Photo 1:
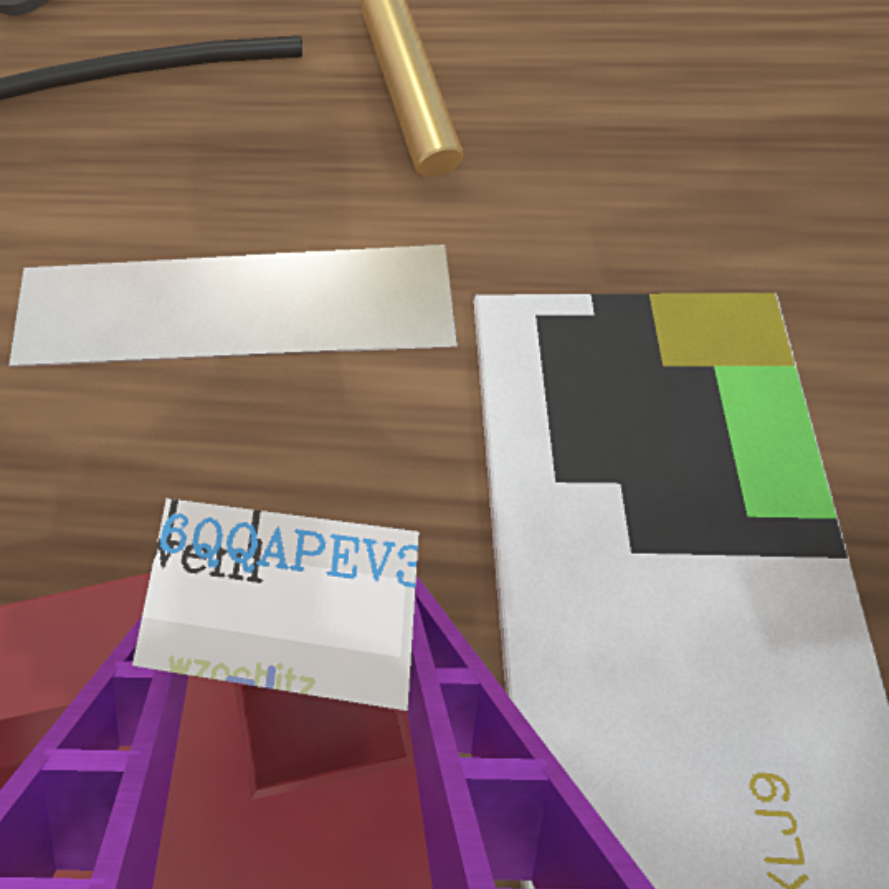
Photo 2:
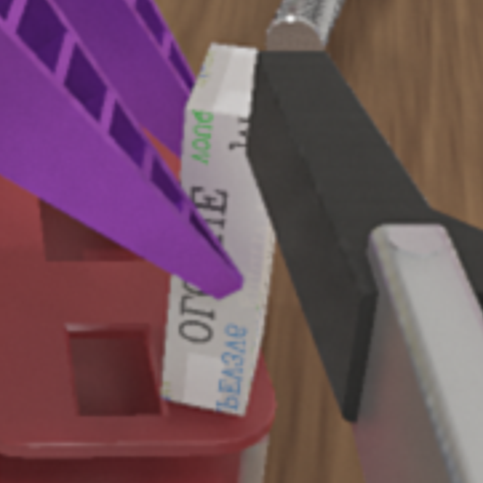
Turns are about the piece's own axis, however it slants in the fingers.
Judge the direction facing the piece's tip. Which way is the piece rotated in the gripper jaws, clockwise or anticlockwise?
Anticlockwise
